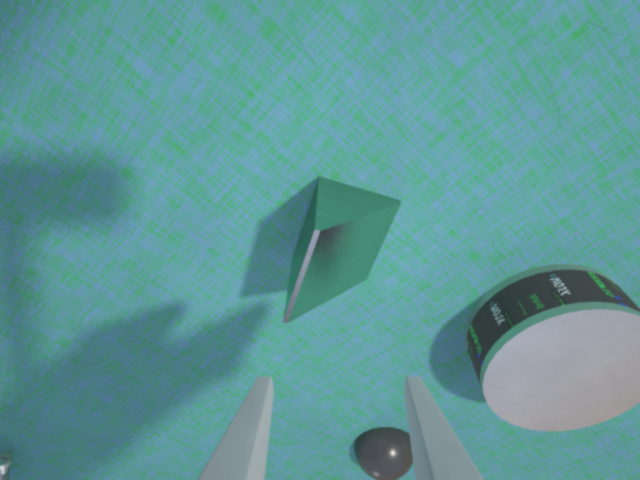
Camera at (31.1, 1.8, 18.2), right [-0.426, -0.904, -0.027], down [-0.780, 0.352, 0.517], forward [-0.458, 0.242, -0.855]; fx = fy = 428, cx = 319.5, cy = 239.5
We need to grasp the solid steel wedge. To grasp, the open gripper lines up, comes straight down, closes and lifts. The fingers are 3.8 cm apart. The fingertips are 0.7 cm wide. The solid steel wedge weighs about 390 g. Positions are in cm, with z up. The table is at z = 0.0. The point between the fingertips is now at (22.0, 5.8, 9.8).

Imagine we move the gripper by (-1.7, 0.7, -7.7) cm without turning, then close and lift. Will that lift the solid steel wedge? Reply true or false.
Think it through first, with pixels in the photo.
Open fingertips: (296, 277) and (378, 276)
Their height above the table: 2.1 cm
Way in: a finger hits the solid steel wedge at (290, 313).
Answer: false

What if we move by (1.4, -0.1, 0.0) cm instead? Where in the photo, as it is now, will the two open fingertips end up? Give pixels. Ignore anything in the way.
(252, 350) and (391, 350)

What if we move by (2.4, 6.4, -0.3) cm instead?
(52, 382) and (174, 383)

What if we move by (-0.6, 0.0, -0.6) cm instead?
(284, 381) and (409, 381)

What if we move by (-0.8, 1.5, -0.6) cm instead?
(244, 396) and (364, 396)

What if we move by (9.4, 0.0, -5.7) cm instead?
(148, 38) and (272, 34)

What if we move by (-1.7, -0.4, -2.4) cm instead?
(315, 355) and (423, 354)

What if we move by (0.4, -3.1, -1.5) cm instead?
(363, 308) and (493, 307)
